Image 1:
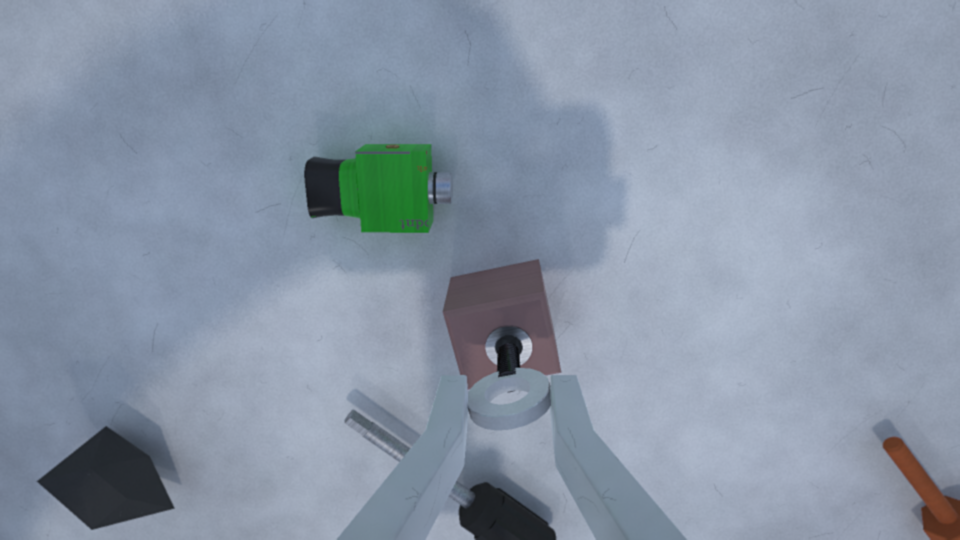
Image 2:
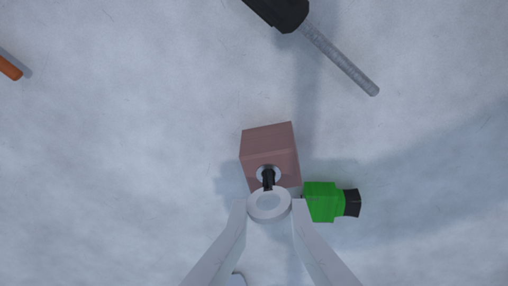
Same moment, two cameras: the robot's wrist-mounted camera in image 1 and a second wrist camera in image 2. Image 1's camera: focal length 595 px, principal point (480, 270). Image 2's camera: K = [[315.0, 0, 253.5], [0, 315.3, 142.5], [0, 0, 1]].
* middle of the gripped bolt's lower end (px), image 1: (508, 352)
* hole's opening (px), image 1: (508, 347)
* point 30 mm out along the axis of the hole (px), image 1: (509, 394)
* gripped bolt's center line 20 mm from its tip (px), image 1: (508, 382)
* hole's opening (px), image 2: (268, 174)
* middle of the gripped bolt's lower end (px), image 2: (268, 172)
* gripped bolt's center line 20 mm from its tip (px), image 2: (268, 193)
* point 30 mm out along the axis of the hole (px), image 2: (268, 208)
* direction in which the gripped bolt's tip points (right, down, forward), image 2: [0.03, -0.56, 0.83]
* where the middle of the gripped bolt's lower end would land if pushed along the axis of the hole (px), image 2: (268, 172)
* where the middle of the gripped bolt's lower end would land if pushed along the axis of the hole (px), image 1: (508, 351)

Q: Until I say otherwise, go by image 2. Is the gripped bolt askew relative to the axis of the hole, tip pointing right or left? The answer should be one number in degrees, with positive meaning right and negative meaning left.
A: 0

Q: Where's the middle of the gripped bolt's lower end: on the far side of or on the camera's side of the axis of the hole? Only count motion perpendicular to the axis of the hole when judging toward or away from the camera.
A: camera's side
